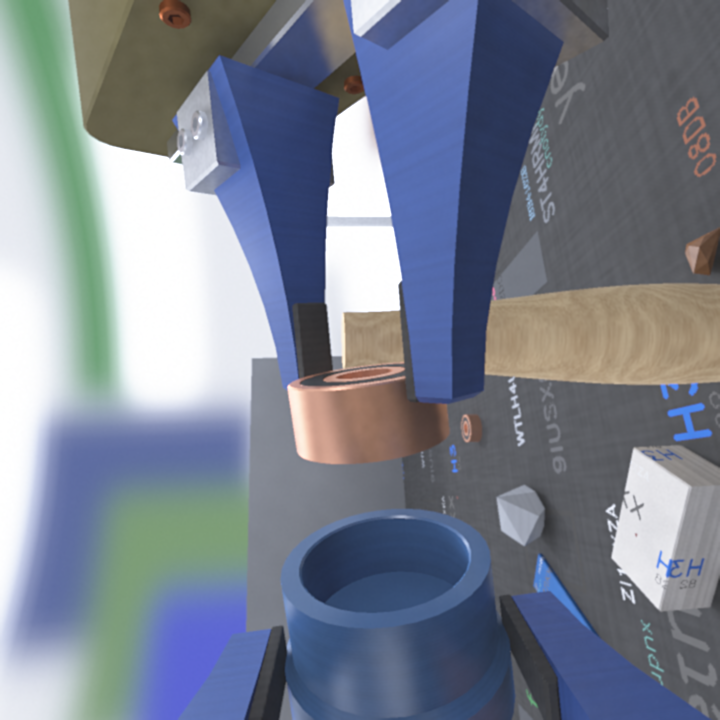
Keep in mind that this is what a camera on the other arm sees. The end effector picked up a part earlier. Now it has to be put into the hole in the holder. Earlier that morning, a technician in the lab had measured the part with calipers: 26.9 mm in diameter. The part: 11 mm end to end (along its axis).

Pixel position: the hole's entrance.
(383, 555)
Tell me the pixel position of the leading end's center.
(372, 437)
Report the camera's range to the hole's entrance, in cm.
7.9 cm
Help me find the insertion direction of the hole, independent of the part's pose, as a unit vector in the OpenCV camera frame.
[0.13, 0.99, 0.09]
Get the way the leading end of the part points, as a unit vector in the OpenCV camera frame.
[0.13, 0.99, 0.09]
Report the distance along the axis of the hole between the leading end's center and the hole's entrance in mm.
18.1 mm
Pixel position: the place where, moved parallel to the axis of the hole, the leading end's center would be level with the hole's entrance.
(385, 534)
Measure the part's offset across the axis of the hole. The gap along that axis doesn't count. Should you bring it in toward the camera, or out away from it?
In toward the camera
